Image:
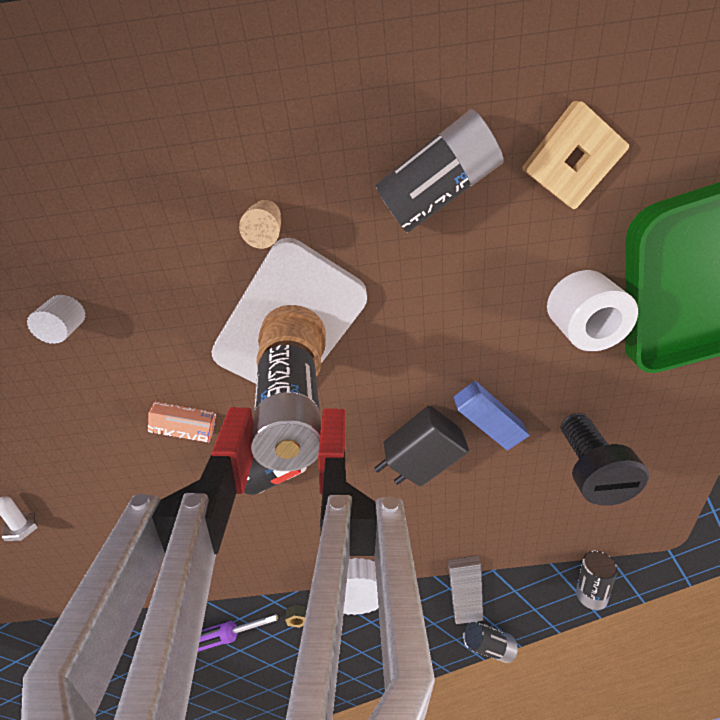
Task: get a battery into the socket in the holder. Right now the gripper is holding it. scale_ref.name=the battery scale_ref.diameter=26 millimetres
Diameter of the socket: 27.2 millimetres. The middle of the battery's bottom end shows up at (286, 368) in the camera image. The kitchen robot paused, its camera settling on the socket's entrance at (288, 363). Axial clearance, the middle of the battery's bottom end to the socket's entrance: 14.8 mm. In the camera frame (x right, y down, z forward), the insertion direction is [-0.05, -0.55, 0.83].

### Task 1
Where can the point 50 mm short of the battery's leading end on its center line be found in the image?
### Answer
(287, 447)
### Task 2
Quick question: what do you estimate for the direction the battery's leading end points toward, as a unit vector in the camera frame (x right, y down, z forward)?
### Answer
[-0.14, -0.56, 0.81]
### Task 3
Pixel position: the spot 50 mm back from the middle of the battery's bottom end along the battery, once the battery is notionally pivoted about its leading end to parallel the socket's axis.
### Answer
(273, 446)
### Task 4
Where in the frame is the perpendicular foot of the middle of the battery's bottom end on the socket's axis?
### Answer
(285, 381)
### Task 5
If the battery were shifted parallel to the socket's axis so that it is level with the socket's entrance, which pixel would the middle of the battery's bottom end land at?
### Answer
(289, 351)
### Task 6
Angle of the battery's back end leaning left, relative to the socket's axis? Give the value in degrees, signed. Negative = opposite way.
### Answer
-6
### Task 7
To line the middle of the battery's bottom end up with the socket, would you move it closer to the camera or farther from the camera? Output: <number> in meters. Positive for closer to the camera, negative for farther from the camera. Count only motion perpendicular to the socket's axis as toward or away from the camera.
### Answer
-0.0075
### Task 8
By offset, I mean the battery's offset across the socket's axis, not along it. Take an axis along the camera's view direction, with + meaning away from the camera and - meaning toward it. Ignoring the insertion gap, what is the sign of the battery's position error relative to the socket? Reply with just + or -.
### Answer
-
